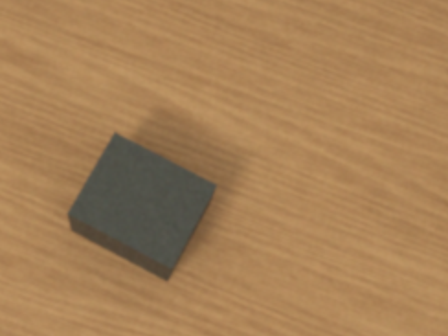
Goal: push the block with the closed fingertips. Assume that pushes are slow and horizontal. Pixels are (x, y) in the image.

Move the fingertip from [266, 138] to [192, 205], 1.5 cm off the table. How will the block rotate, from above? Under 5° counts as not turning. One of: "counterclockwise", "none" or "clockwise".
clockwise
